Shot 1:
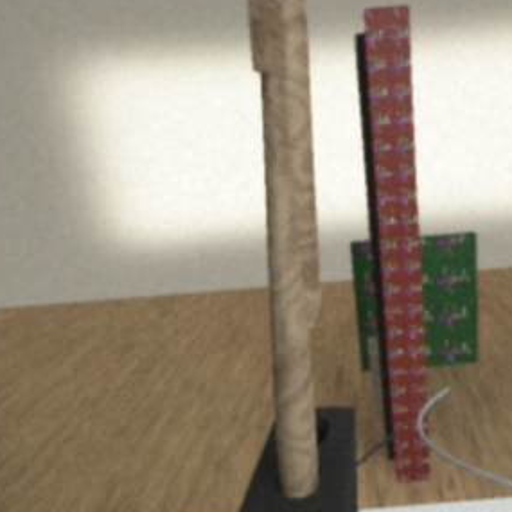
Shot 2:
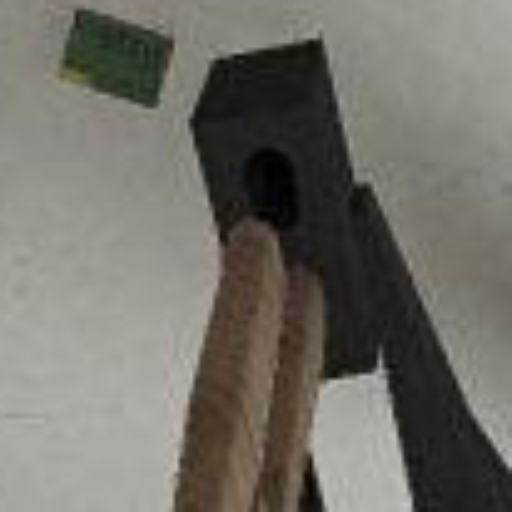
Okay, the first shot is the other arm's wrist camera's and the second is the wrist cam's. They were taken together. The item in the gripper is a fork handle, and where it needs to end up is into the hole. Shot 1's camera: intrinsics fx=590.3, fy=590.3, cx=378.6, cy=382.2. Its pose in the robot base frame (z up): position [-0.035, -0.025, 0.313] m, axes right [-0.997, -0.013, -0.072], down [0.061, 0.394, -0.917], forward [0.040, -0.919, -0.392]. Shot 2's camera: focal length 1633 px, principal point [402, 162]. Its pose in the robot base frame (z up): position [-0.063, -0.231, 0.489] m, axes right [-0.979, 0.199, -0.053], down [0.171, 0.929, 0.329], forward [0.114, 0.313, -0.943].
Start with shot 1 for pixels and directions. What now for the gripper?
It's lined up and straight, so push it straight in.
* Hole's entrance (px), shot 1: [311, 430]
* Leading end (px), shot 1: [305, 323]
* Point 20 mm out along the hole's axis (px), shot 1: [307, 351]
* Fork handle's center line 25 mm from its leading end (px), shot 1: [298, 206]
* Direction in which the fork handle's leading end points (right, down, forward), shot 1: [0.01, 0.92, 0.40]
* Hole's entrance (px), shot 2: [272, 190]
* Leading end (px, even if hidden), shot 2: [259, 252]
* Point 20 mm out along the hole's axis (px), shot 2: [263, 236]
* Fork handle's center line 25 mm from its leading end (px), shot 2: [245, 324]
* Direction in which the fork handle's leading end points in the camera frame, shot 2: [-0.01, -0.32, 0.95]
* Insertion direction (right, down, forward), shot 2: [-0.01, -0.32, 0.95]
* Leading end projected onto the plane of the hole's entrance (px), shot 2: [271, 190]
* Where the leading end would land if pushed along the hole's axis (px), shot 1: [311, 430]
